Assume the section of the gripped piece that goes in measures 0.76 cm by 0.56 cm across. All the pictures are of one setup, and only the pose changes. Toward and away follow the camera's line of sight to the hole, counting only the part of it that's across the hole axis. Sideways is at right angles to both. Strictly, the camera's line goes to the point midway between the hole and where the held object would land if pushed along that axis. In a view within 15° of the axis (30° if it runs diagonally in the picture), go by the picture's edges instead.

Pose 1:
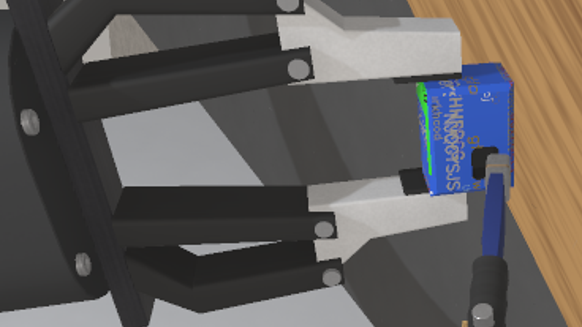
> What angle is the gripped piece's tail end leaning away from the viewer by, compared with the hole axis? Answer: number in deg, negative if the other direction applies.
6.3
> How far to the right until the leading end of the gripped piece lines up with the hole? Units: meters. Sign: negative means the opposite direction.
-0.0028
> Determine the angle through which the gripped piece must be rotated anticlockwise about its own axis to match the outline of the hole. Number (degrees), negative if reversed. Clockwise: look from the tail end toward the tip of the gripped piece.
-4.0
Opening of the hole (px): [485, 163]
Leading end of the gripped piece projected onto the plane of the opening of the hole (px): [497, 161]

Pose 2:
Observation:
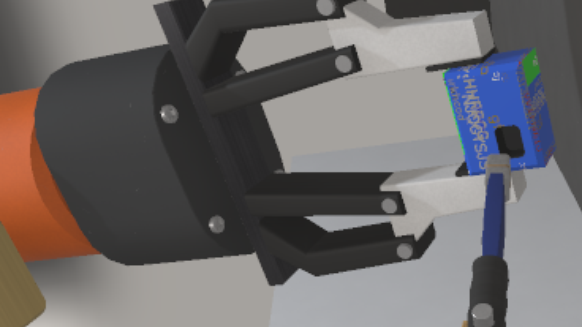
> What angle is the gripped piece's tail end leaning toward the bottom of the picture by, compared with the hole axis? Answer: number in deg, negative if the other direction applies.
17.5
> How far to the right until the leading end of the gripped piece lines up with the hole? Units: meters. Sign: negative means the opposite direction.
-0.0003
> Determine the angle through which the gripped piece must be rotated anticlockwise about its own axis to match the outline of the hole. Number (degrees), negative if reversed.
12.8
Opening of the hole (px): [509, 142]
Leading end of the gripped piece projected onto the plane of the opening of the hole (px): [511, 148]

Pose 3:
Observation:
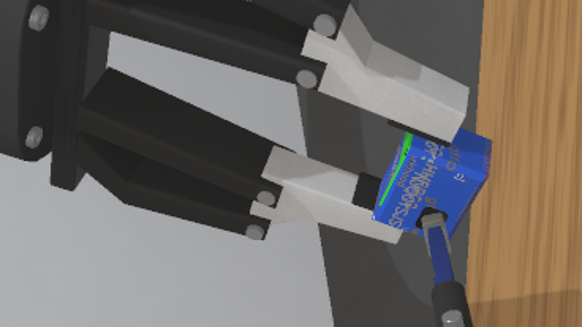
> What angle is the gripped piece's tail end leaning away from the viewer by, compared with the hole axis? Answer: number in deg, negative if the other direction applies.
-18.7
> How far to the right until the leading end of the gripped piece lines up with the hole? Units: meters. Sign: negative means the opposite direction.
-0.0009
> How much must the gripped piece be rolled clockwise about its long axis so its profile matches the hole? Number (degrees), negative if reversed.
33.0
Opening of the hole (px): [431, 220]
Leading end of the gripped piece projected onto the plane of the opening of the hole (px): [435, 217]

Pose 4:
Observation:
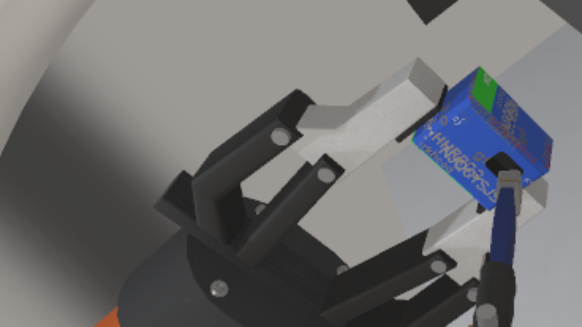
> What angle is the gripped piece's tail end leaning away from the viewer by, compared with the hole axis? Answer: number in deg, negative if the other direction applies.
-0.5
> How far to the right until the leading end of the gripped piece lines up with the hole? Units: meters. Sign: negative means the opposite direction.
-0.0022
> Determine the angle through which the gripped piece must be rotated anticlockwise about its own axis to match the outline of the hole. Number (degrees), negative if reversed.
37.7
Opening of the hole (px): [504, 168]
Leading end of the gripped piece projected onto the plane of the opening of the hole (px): [512, 174]

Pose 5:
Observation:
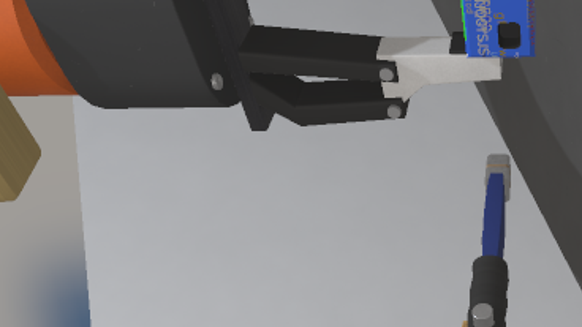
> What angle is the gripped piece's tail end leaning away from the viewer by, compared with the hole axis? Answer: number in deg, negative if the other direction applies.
0.0
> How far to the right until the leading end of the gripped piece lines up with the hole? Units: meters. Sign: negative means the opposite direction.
0.0000
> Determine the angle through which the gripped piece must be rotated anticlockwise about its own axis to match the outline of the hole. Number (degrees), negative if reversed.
0.0
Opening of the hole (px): [509, 35]
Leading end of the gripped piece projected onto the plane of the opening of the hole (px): [509, 35]

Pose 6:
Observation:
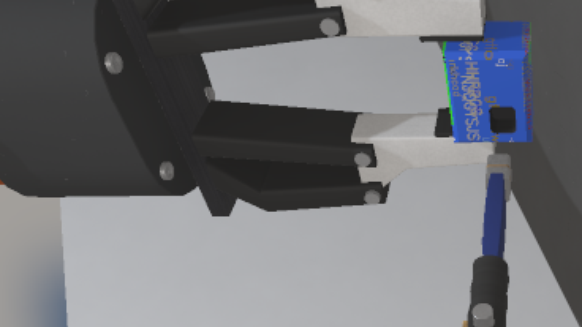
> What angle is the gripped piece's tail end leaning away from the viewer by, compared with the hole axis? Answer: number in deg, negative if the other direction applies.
0.0
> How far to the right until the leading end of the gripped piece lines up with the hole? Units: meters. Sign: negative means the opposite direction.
-0.0001
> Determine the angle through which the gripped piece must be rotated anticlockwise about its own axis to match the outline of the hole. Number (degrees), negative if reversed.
0.0
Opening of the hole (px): [502, 120]
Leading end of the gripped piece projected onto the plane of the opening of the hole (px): [503, 120]

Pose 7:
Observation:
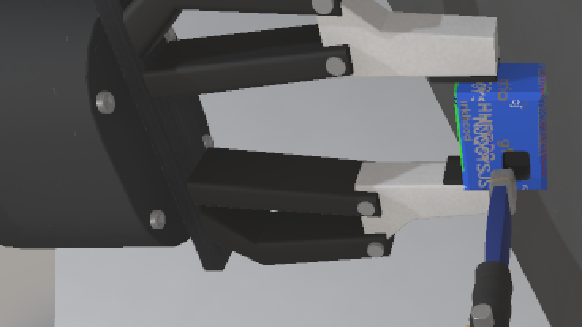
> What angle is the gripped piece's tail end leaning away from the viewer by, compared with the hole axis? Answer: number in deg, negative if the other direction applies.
1.3
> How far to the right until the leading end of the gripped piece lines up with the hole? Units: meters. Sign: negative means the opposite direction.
0.0028
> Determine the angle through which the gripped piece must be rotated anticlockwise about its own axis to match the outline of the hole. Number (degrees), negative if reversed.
-5.2
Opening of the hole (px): [516, 165]
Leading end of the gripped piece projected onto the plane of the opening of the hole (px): [504, 177]

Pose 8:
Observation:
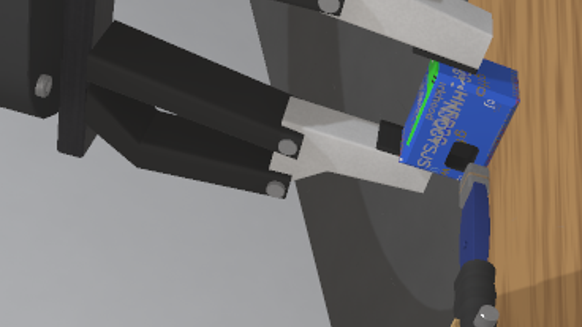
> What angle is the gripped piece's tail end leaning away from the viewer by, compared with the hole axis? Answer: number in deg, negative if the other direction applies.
0.0
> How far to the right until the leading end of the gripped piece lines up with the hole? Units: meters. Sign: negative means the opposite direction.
-0.0032
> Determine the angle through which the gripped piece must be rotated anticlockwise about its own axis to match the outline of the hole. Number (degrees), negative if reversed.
-1.8
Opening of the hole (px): [461, 157]
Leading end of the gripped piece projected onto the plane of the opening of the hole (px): [474, 161]
